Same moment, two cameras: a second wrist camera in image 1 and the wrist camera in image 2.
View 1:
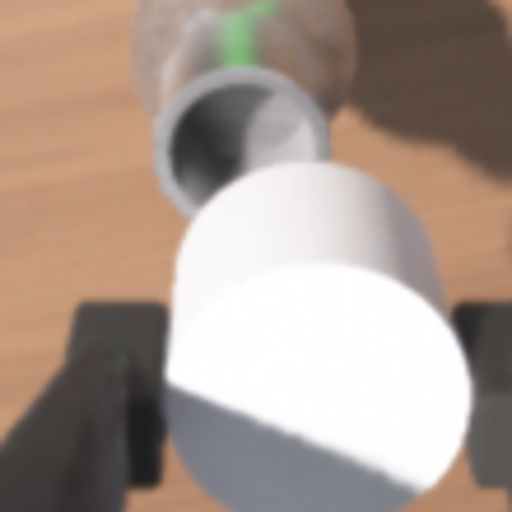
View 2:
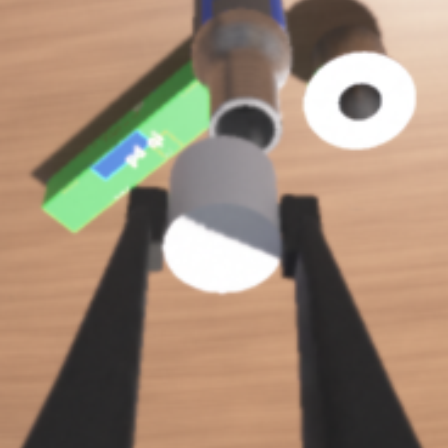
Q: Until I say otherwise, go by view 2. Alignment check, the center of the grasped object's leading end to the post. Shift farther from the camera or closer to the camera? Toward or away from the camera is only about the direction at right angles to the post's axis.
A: farther

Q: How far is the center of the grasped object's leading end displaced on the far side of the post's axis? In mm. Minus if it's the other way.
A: -3.4
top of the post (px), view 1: (242, 153)
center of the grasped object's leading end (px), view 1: (306, 283)
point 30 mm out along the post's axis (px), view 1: (241, 292)
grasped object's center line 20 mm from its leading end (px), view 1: (316, 403)
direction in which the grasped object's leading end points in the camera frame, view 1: [0.00, -0.26, 0.97]
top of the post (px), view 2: (245, 130)
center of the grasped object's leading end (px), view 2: (222, 179)
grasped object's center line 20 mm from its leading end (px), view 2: (223, 248)
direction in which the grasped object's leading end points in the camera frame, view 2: [0.07, -0.58, 0.81]
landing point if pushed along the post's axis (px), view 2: (222, 117)
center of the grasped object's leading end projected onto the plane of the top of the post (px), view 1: (298, 185)

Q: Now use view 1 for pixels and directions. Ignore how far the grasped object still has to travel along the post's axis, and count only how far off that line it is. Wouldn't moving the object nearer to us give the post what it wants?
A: Yes
